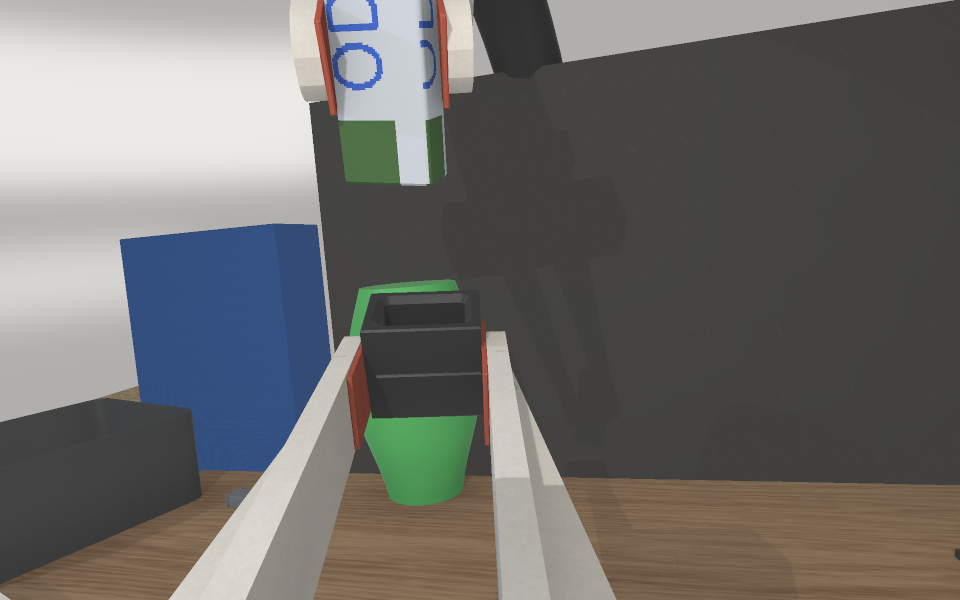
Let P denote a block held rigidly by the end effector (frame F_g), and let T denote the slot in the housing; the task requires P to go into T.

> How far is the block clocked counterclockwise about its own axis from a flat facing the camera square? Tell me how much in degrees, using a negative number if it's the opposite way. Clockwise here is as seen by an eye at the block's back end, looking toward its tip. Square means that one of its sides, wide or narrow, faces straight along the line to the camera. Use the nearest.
-25

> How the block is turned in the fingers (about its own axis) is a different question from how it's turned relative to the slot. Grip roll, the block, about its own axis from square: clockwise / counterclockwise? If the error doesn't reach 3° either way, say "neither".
clockwise

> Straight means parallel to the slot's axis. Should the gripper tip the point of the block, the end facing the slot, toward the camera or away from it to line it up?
Away from it

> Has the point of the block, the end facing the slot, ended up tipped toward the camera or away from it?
Toward the camera

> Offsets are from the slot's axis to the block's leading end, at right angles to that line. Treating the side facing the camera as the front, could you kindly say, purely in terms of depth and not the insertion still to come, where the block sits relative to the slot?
In front of it

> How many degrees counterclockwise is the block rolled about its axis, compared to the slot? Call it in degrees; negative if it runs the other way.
-17
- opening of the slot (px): x=422, y=309
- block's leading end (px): x=396, y=179
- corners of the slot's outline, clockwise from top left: x=383, y=299, x=464, y=296, x=464, y=319, x=377, y=322
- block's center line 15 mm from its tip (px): x=389, y=97
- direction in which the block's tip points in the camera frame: [0.04, 0.92, 0.40]
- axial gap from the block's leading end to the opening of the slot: 30.4 mm
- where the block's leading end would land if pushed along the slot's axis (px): x=410, y=316
